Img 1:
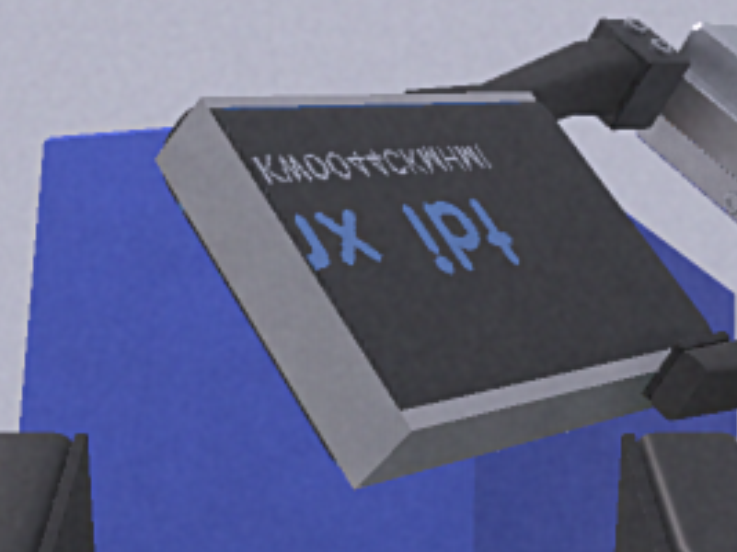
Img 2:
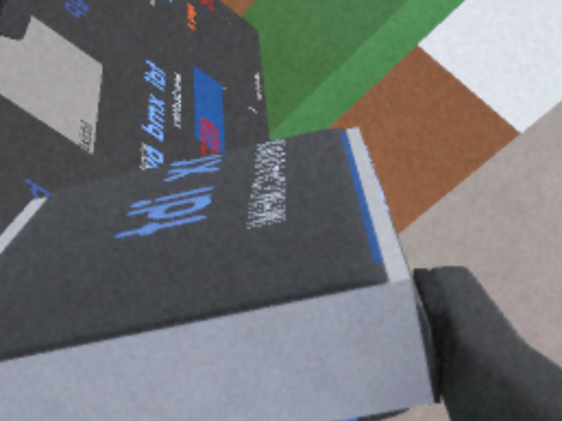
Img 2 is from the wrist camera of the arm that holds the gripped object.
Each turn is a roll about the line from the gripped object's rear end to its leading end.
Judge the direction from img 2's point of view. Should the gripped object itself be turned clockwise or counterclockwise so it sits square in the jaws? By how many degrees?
Clockwise, 12°

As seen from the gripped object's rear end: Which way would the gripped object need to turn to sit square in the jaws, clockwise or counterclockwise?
Clockwise
